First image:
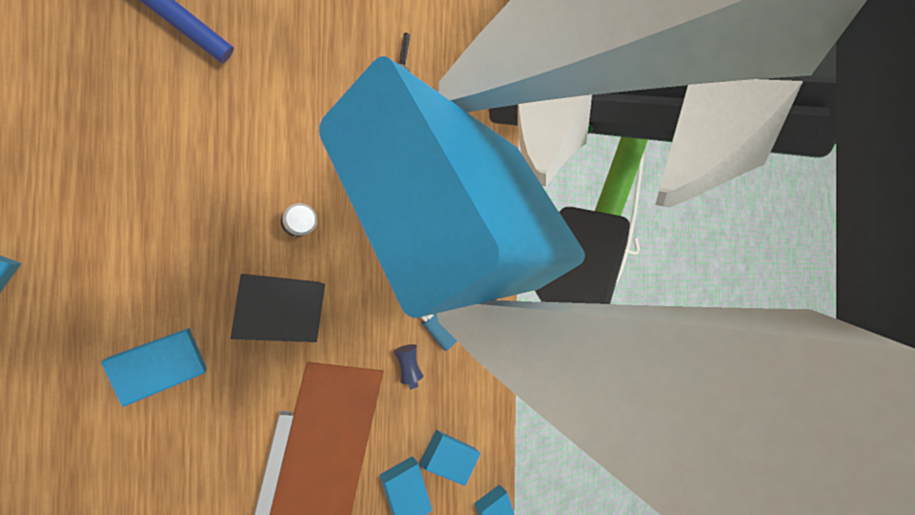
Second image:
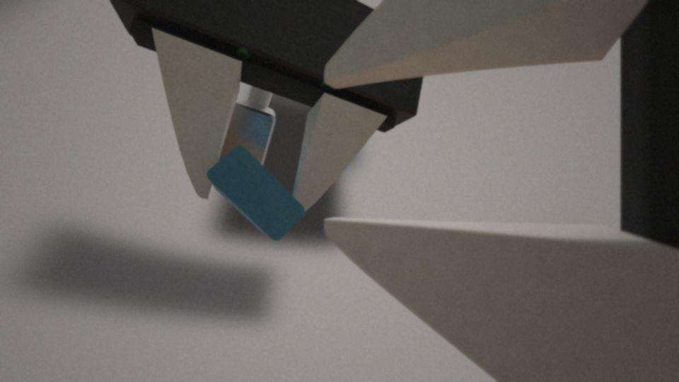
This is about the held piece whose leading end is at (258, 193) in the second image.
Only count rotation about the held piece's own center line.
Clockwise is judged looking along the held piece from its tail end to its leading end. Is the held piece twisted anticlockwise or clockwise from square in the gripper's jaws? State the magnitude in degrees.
Anticlockwise, 31.7°

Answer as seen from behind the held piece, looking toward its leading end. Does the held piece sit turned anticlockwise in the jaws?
Yes

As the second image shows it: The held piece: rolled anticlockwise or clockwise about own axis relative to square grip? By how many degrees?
Clockwise, 31.7°

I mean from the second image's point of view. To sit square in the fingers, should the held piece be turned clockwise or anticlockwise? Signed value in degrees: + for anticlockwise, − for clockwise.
31.7
